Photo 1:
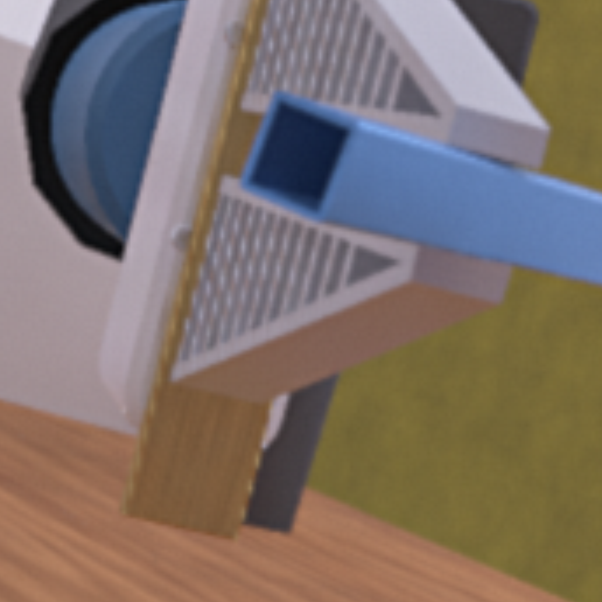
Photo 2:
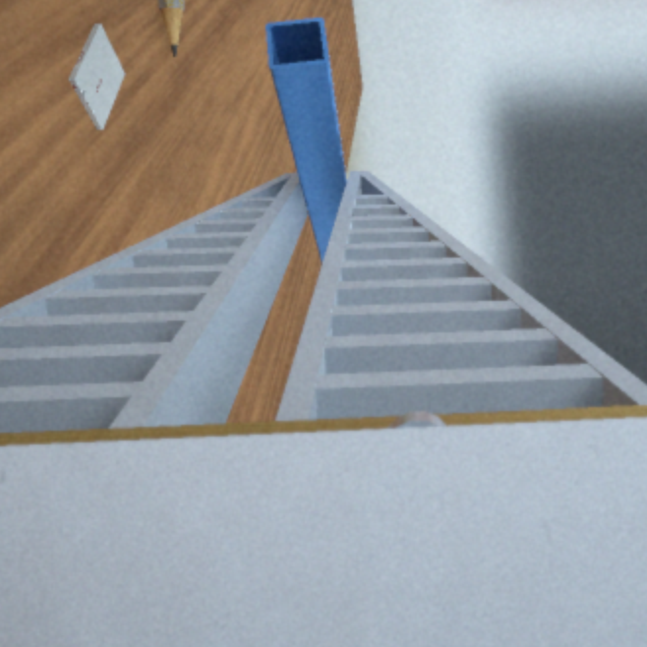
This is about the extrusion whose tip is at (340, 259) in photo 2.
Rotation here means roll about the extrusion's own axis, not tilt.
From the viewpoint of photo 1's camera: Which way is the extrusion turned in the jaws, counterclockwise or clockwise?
Clockwise
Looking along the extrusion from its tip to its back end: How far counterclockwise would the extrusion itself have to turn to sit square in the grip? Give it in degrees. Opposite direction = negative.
7
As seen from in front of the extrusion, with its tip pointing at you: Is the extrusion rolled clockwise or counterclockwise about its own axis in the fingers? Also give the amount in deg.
7 deg clockwise
